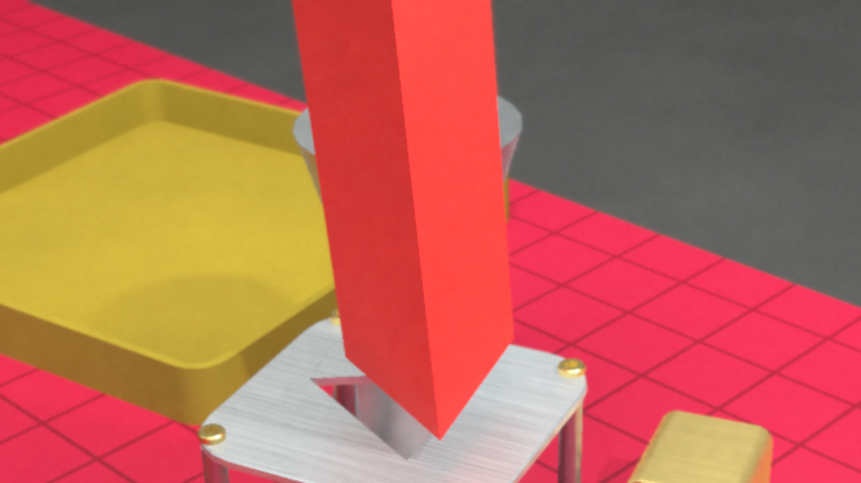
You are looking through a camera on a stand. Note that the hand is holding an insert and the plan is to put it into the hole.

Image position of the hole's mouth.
[401, 401]

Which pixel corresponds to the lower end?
[432, 377]

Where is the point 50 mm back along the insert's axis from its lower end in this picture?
[409, 161]

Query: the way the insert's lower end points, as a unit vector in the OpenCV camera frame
[0.11, 0.79, 0.60]

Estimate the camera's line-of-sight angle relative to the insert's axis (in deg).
53°

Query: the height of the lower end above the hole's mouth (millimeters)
8 mm

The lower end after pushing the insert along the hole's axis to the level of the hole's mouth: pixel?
[433, 413]

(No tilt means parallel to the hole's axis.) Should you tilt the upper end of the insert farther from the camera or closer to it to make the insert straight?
farther

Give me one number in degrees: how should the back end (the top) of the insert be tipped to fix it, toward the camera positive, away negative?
-7°

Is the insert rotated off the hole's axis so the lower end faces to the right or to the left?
right

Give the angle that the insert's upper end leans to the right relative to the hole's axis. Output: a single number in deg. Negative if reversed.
-4

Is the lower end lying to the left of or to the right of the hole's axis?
right

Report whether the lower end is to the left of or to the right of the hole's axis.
right

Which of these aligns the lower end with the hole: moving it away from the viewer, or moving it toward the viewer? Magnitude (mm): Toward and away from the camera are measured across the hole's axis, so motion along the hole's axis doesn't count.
away, 5 mm
